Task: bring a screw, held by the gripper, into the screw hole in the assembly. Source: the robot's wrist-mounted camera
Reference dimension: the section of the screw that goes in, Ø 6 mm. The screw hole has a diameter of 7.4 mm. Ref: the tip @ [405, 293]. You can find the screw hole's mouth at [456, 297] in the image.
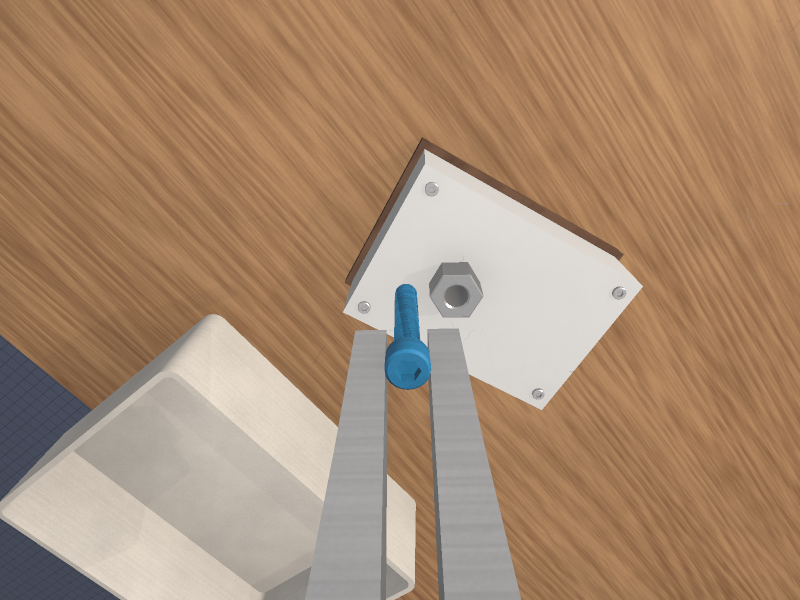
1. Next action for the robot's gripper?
Tilt the screw's back end 2° left and 2° away from the camera, pivoting on its tip. Shift the screw 15 mm right and 11 mm away from the camera. Then push it straight in.
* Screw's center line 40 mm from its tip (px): [407, 368]
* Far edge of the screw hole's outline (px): [456, 307]
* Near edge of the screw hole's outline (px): [456, 286]
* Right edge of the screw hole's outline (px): [468, 296]
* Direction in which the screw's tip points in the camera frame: [0.00, -0.38, 0.92]
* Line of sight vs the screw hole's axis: 25°
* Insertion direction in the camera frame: [0.04, -0.42, 0.91]
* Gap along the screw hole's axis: 20 mm
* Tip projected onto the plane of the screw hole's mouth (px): [407, 266]
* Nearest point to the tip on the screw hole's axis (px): [460, 327]
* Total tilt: 3°
